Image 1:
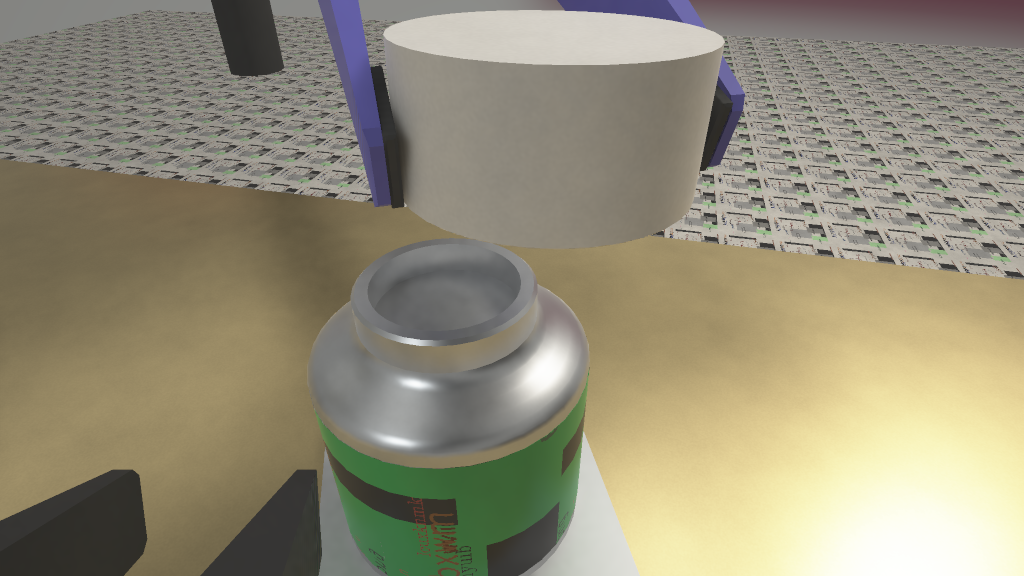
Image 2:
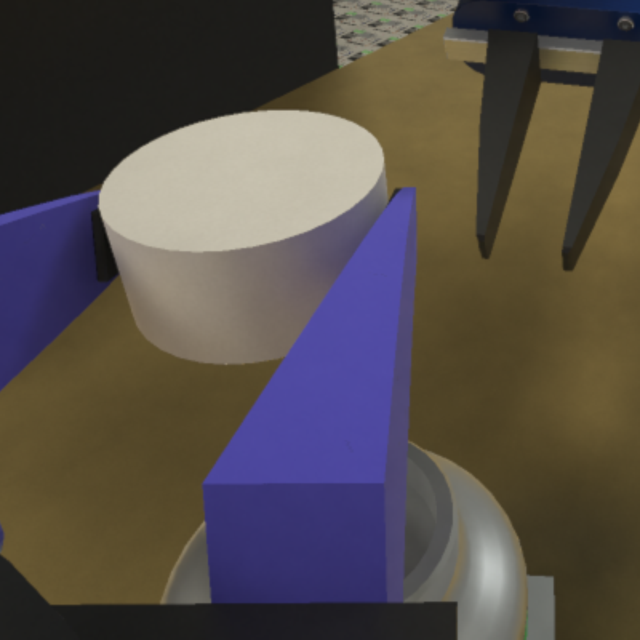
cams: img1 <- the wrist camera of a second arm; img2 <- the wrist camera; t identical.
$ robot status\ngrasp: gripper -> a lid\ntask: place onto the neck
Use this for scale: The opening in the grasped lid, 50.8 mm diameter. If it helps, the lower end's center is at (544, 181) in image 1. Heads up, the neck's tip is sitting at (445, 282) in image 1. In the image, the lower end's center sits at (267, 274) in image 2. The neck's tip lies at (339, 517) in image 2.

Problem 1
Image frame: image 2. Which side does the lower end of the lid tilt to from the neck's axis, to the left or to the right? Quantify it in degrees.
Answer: Right, 2 degrees

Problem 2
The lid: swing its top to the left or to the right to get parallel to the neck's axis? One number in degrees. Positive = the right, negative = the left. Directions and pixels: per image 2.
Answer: 2

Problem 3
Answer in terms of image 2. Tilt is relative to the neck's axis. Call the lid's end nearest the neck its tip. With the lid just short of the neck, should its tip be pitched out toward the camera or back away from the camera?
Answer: Out toward the camera

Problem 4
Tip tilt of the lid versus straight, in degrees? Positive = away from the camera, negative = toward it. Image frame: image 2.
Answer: +2°

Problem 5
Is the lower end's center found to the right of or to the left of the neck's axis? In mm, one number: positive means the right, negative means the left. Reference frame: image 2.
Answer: -8

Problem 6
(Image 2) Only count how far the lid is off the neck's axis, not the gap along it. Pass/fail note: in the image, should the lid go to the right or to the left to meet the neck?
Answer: To the right

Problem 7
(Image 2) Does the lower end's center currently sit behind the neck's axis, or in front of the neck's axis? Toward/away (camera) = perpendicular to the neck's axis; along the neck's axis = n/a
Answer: Behind
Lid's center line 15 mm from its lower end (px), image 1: (548, 99)
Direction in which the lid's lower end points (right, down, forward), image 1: [-0.01, 0.84, 0.54]
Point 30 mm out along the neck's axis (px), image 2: (326, 409)
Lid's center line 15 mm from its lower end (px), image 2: (256, 216)
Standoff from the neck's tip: 40 mm
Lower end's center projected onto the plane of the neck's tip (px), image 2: (288, 410)
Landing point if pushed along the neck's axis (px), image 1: (540, 342)
